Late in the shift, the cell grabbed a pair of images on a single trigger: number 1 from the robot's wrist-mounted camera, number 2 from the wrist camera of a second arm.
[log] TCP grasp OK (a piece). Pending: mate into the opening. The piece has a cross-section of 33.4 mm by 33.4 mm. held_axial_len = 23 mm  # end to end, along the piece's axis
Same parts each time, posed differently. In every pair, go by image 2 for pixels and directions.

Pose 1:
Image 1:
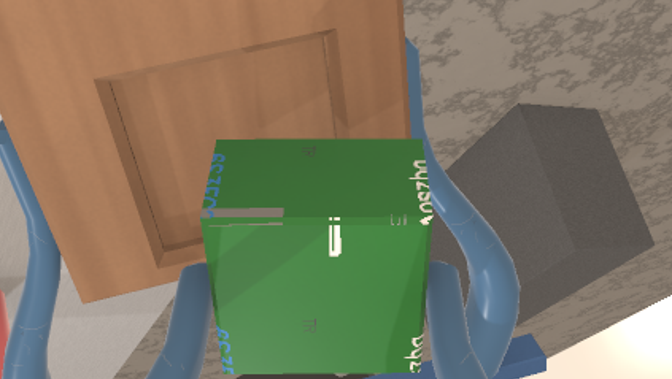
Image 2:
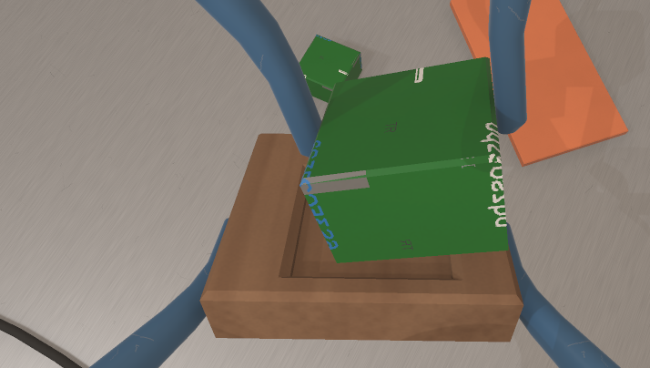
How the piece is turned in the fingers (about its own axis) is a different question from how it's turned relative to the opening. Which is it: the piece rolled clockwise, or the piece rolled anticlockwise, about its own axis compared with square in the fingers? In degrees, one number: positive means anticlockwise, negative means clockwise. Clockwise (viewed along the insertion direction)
0.0
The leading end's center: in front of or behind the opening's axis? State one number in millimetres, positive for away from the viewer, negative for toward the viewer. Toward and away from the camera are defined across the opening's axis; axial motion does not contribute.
-8
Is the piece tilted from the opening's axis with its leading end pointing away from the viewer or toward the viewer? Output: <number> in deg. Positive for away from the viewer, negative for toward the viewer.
1.1

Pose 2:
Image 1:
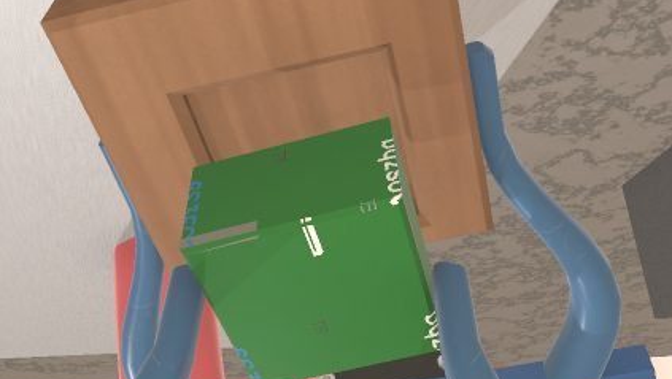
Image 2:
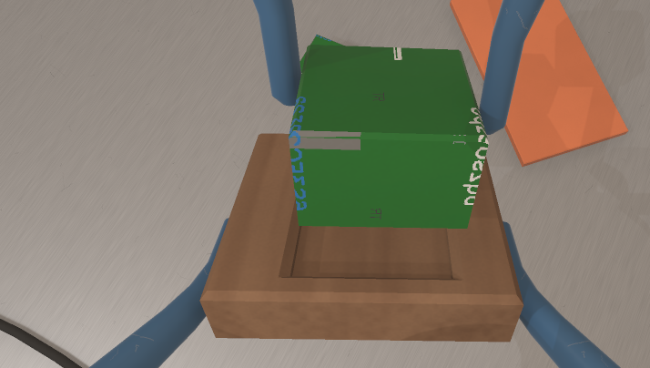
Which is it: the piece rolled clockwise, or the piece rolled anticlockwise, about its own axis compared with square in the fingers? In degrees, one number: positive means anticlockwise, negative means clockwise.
15.3
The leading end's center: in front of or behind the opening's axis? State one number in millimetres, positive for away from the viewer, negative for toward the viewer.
-2
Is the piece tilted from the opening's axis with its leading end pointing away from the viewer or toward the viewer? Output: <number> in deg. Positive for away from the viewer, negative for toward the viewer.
1.2

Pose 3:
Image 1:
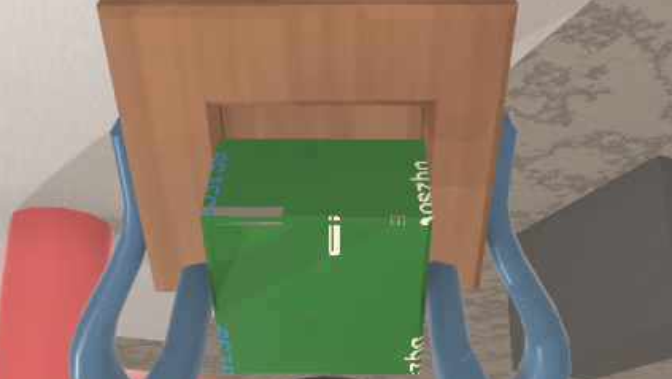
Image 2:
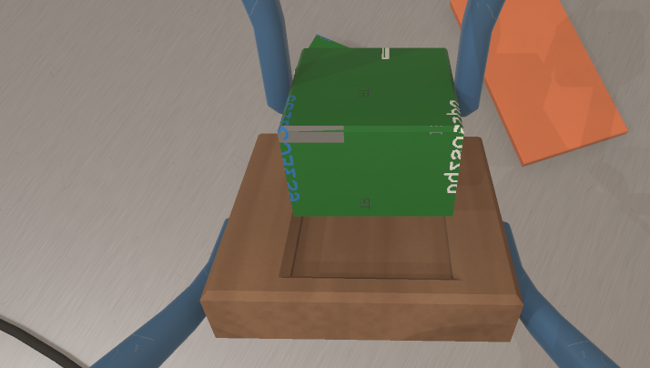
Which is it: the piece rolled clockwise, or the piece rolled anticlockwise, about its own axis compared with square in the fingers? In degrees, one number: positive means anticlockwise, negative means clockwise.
0.0
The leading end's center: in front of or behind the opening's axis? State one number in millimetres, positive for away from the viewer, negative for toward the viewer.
3
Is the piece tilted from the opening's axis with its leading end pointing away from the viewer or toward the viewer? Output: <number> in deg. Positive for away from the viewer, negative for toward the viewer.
0.5

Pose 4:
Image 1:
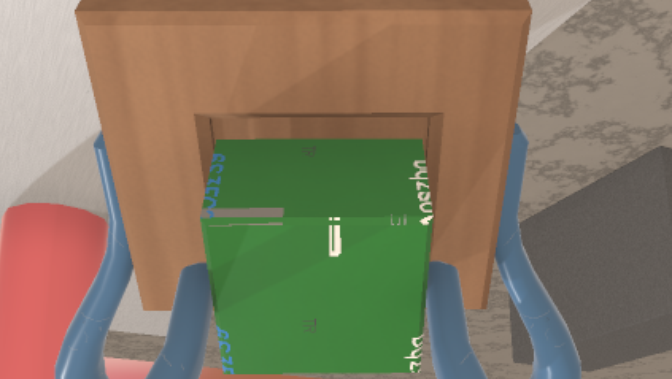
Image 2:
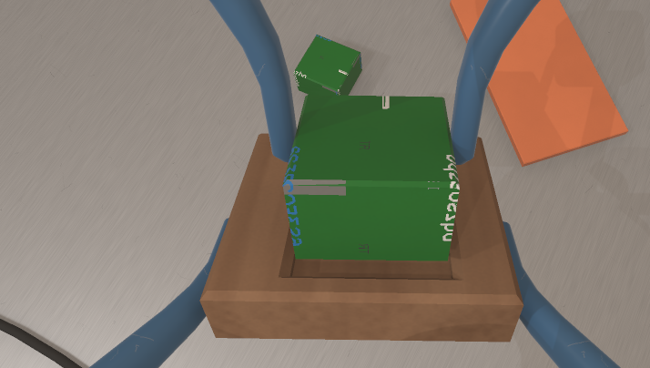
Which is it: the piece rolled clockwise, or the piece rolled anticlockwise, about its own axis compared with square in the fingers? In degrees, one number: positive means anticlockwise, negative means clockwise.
0.0
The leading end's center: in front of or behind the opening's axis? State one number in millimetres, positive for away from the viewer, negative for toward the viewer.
0
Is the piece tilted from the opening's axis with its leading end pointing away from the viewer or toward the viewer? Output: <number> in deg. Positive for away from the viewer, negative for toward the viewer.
0.0
